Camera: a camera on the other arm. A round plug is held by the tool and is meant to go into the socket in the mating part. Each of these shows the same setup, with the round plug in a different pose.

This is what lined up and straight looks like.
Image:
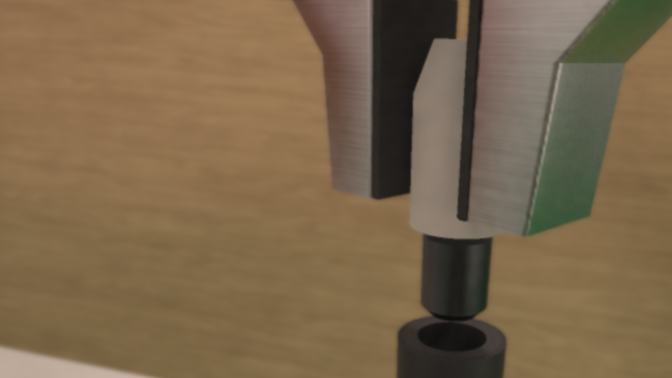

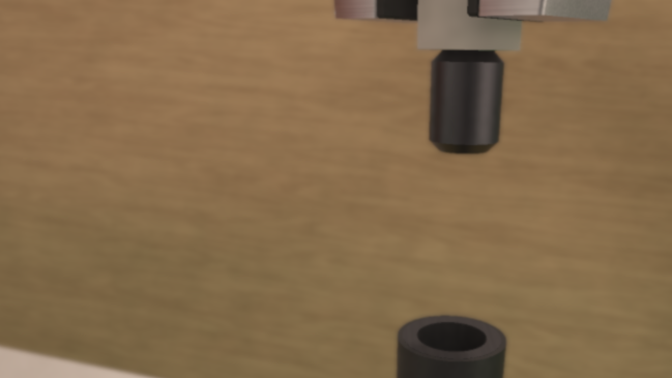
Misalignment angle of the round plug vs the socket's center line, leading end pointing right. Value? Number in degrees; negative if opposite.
1

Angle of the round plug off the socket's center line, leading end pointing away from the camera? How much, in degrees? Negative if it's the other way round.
-1

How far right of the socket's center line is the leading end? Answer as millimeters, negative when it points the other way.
0.1

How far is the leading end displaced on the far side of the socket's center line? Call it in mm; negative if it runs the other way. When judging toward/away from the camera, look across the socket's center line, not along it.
4.2
